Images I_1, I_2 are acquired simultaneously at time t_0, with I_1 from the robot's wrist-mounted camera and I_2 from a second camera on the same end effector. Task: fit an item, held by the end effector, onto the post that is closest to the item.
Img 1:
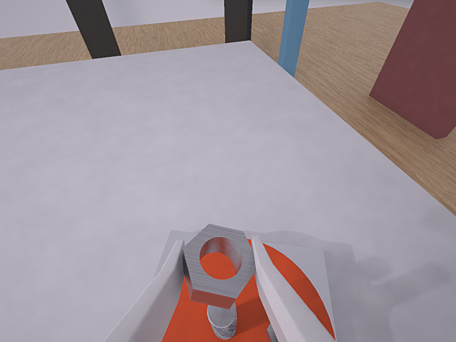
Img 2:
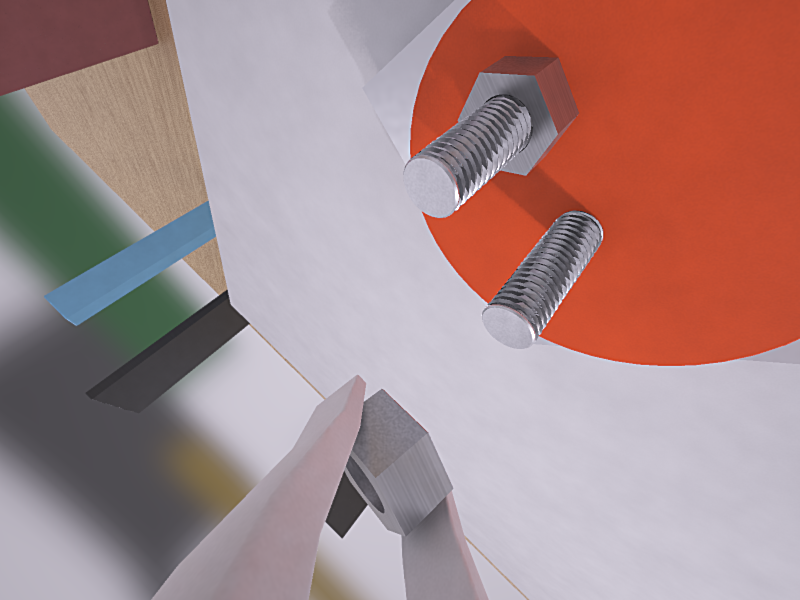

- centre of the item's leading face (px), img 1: (216, 271)
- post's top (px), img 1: (221, 310)
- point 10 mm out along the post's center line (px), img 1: (220, 306)
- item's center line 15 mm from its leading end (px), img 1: (220, 258)
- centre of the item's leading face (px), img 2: (407, 440)
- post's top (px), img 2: (506, 328)
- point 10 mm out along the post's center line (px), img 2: (491, 349)
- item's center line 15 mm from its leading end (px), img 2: (366, 475)
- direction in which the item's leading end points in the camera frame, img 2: [0.75, -0.46, 0.47]
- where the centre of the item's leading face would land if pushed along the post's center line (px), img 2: (489, 332)
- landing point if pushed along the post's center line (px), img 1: (220, 295)

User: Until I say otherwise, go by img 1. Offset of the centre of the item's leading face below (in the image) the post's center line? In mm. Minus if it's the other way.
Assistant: -8.5

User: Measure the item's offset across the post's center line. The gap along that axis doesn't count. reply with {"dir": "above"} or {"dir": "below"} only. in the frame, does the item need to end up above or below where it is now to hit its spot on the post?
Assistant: {"dir": "below"}

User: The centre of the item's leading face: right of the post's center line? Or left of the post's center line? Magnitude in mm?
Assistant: left, 1.0 mm

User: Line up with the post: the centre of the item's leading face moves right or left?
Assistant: right

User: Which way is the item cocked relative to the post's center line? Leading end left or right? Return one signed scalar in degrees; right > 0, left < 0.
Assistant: -12

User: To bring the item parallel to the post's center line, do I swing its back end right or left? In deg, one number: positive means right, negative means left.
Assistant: -12

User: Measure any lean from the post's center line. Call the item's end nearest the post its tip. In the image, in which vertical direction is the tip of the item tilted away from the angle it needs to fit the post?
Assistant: Down

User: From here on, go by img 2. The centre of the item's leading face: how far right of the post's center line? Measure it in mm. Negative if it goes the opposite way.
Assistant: -3.6

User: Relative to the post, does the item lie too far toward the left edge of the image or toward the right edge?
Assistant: It lies too far toward the left edge.
